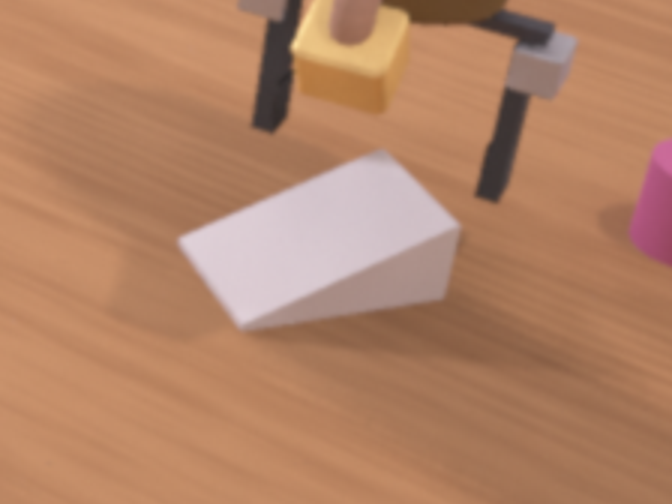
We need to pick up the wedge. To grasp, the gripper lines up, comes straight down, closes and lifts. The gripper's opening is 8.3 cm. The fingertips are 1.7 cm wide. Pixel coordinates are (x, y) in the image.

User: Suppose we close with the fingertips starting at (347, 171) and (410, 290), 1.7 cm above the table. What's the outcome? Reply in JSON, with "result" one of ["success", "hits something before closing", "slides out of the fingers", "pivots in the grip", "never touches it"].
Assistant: {"result": "success"}
